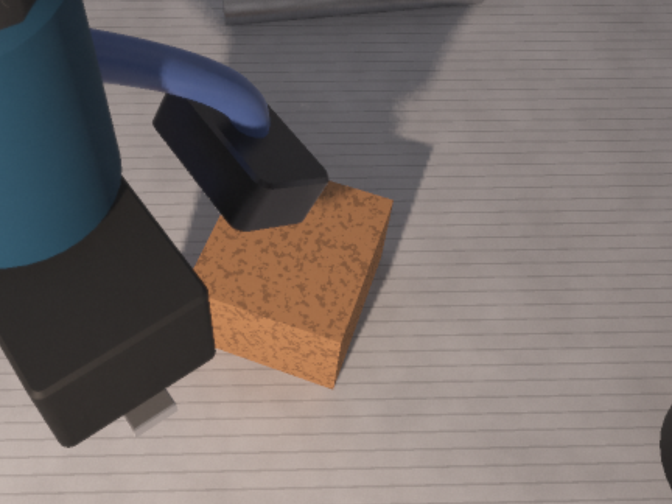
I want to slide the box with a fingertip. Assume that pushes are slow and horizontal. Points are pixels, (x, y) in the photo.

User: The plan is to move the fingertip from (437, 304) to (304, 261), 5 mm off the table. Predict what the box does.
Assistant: It slides, and turns counterclockwise by about 30° (seen from above).

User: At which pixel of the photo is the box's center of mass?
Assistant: (291, 271)

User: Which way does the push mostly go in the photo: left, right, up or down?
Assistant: left
